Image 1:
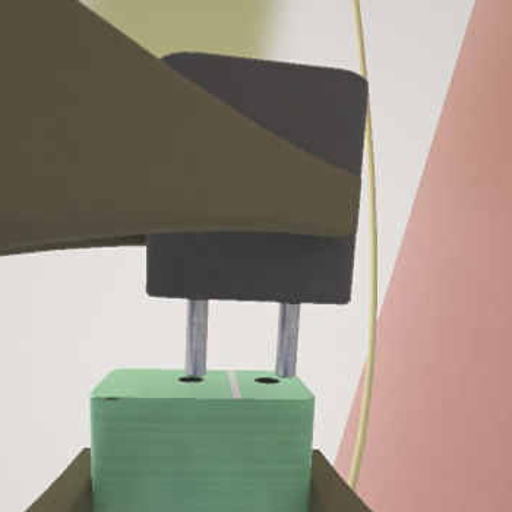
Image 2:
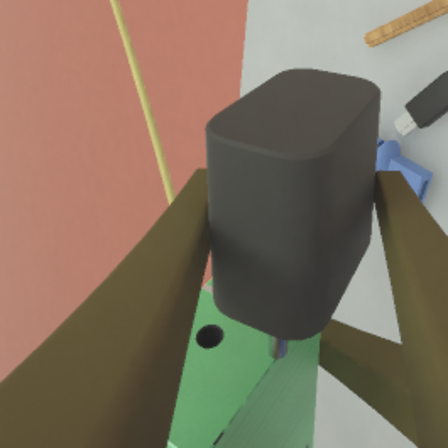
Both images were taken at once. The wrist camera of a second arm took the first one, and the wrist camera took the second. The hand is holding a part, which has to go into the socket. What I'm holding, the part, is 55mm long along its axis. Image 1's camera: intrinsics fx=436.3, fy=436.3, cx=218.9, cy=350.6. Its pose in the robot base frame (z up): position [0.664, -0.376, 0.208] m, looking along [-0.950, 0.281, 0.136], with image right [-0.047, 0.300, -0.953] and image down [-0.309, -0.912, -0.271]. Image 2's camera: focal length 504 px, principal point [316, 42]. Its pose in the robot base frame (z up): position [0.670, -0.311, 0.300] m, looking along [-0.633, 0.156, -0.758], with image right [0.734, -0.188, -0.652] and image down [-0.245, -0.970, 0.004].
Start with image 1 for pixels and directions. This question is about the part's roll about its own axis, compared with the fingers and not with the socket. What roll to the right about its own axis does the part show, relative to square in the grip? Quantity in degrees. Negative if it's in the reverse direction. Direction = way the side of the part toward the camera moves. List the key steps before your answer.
Across its tip, its midline runs from [185, 375] to [294, 376]
Square in the fingers, that would run from [192, 380] to [282, 372]
So it's rolled about 26° to the left
=> -26
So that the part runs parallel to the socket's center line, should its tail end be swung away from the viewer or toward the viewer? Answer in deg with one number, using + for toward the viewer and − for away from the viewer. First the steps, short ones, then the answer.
Tip at [240, 376]
50 mm back along its center line: [253, 120]
If it were straight, that would be at [248, 116]
The difference has a component of 3.3 px away from the viewer
At about 1.82 px/mm, that's 3.3 / 1.82 = 1.8 mm
Its tail end leans asin(1.8 / 50) = 2° that way, so its tip points toward the viewer
=> +2
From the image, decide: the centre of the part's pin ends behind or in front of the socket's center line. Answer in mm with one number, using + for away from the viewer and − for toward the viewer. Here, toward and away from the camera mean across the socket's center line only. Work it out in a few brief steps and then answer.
Image 1: tip at [240, 376], socket at [229, 380]
Image 2: tip at [297, 319], socket at [235, 307]
Let g be the gap along the axis, d the offset away from image 1's camera, and s the offset to the right in image 1
s ≈ 2.6 mm
In image 1 it looks 0.9 mm out along the axis: 0.97 g + 0.25 d = 0.9
In image 2 it looks 14.2 mm across the axis (right is positive): -0.73 d + 0.69 s = 14.2
Solving: g = 5.3 mm, d = -17.0 mm
=> -17.0
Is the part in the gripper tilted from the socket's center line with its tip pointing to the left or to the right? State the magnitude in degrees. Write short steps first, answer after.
Tip at [240, 376]
50 mm back along its center line: [253, 120]
If it were straight, that would be at [248, 116]
The difference has a component of 5.0 px to the right
At about 5.28 px/mm, that's 5.0 / 5.28 = 0.9 mm
Its tail end leans asin(0.9 / 50) = 1° that way, so its tip points to the left
=> 1° left
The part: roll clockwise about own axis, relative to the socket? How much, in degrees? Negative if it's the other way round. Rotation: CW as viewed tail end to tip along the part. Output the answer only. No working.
-6
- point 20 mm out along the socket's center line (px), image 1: [231, 299]
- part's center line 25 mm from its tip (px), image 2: [298, 229]
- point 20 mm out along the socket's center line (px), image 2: [234, 243]
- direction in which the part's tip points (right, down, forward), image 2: [-0.02, 0.95, 0.30]
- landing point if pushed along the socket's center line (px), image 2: [296, 336]
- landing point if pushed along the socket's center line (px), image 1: [240, 400]
